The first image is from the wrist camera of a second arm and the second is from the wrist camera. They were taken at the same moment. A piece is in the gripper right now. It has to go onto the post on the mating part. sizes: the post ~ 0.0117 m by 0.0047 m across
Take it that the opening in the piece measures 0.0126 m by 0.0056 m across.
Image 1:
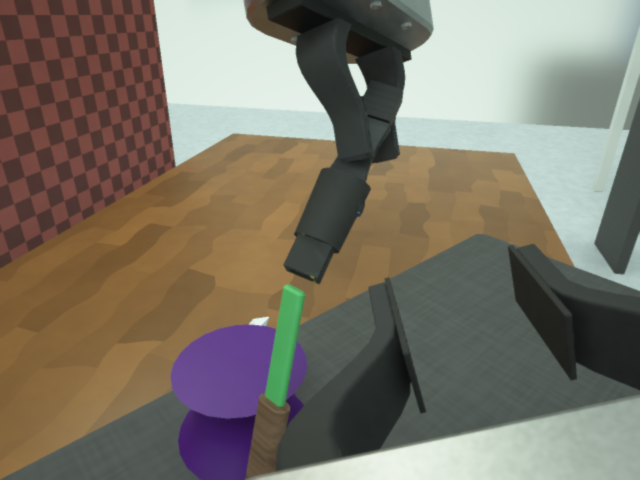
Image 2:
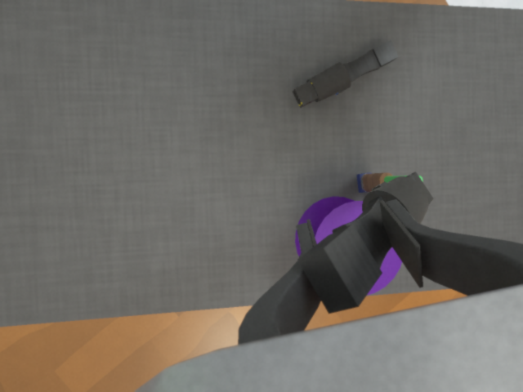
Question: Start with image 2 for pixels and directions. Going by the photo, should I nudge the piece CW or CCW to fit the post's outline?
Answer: Nudge it 25.6° CW.
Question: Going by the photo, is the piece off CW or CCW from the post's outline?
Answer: It's off 25.6° CCW.
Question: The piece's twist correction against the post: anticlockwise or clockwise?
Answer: The twist correction is clockwise.
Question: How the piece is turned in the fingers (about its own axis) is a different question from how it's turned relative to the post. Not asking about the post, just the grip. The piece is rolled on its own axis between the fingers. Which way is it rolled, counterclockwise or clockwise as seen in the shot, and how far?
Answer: Counterclockwise, 18.6°
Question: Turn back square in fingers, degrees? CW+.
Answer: +18.6°
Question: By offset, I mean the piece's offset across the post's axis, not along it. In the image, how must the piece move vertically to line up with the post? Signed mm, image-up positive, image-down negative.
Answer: +1.8 mm
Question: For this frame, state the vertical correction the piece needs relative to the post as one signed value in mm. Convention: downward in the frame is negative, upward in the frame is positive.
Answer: +1.8 mm
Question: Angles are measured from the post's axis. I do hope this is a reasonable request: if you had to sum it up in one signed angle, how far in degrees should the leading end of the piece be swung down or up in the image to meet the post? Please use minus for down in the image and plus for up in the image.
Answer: -14.8°
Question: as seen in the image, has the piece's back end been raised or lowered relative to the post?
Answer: it's been lowered.
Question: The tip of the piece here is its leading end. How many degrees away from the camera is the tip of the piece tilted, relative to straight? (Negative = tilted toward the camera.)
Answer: 31.8°
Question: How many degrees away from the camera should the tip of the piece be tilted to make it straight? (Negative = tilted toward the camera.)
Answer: -31.8°
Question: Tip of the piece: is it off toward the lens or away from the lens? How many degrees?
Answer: Away from the lens, 31.8°
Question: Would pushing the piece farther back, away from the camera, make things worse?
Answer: No
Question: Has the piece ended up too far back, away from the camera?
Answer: No
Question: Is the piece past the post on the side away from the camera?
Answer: No
